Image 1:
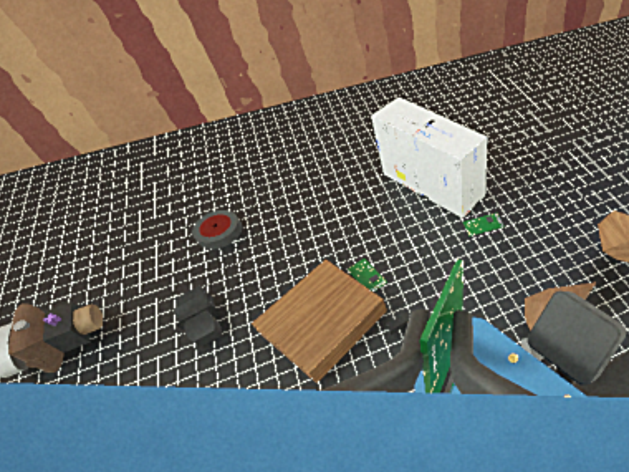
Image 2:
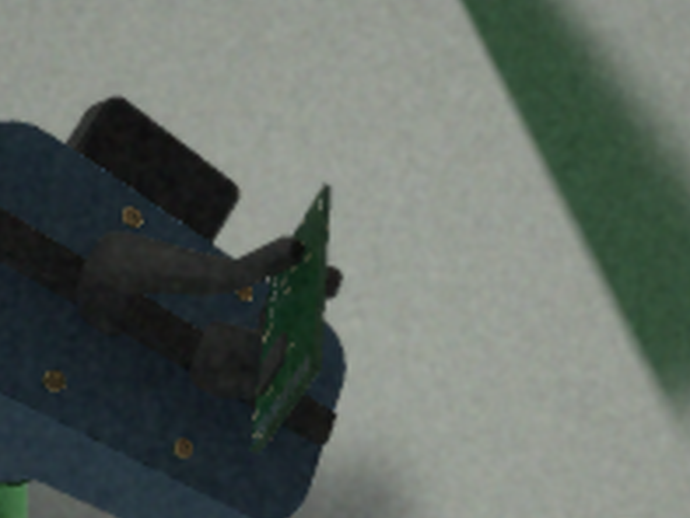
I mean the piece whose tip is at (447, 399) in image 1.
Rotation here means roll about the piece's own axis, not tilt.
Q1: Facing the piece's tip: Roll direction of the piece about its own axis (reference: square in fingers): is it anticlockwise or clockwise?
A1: anticlockwise

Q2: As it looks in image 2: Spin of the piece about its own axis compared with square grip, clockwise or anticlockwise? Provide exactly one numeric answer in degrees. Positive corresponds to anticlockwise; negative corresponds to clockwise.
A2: +16

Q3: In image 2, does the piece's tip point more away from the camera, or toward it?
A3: toward

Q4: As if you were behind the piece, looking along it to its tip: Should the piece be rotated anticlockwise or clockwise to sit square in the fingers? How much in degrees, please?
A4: 16° anticlockwise

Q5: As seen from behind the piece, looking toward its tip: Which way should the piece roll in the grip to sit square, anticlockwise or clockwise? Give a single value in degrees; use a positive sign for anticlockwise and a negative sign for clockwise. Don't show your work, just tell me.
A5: +16
